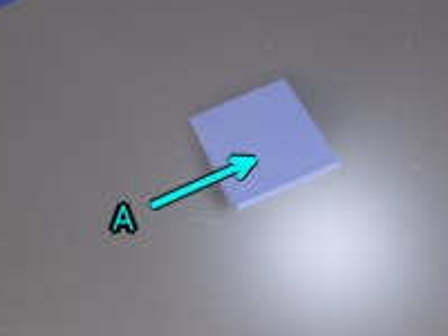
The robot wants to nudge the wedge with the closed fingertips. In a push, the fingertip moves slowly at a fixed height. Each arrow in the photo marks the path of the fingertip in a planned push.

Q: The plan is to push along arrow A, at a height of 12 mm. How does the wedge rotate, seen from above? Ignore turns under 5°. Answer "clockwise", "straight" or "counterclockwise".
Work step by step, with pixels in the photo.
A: The push goes from (153, 204) to (252, 160).
In the photo, it goes mostly right.
The center of mass is at (266, 154).
The push's line passes through the center of mass.
Pushing right, through the center of mass, slides it with almost no turn.
Answer: straight
